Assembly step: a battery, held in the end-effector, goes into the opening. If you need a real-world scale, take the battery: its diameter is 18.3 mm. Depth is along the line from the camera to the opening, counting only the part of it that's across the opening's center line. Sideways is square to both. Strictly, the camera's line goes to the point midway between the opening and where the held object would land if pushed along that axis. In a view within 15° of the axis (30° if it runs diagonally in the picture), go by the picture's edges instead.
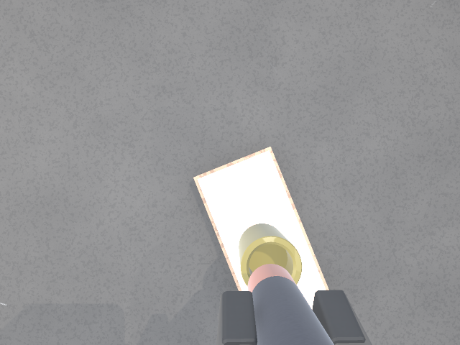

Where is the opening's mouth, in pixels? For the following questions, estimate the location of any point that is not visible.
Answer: (271, 267)

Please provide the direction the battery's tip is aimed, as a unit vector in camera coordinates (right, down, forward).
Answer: [-0.01, 0.03, 1.00]

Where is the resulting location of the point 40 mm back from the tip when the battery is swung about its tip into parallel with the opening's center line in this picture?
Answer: (289, 337)

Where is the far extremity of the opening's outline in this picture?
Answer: (280, 288)

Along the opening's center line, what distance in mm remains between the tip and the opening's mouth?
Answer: 21.8 mm

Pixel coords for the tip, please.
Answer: (270, 286)

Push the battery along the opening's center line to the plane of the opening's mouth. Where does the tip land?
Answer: (264, 271)

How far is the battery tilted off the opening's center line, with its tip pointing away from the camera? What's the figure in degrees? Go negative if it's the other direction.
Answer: -0.1
